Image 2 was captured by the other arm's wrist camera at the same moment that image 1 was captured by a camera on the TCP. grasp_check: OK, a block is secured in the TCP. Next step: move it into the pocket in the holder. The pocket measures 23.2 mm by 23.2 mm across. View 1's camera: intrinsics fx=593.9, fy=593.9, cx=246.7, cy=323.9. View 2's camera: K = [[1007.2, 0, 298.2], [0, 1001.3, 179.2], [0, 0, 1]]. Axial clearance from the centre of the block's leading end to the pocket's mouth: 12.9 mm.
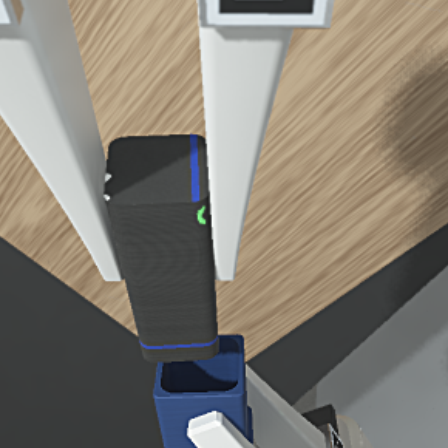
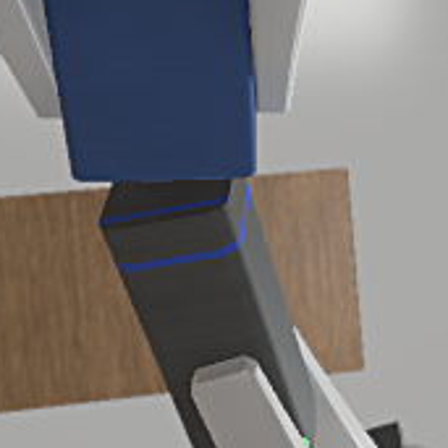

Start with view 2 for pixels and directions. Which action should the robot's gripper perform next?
Swing the block's rear end 12° to the left and 4° further from the camera, pivoting on its leading end. Twist it 4° clockwise, as seen from its rear end. Shift the block 0.9 mm to the right and 4.9 mm nearer to the camera. Then guide it straight in.
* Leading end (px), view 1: (180, 329)
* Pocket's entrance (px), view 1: (200, 363)
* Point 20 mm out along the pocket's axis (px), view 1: (194, 314)
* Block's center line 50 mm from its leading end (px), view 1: (162, 203)
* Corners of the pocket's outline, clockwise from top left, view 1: (166, 339), (238, 336), (238, 391), (158, 393)
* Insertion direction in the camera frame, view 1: [0.04, 0.75, 0.66]
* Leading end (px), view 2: (169, 184)
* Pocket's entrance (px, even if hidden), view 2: (170, 133)
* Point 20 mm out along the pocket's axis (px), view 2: (179, 235)
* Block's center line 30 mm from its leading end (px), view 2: (219, 320)
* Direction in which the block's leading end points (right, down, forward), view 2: [-0.23, -0.82, -0.52]
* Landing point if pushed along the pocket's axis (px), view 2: (163, 117)
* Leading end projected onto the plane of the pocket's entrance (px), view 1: (185, 360)
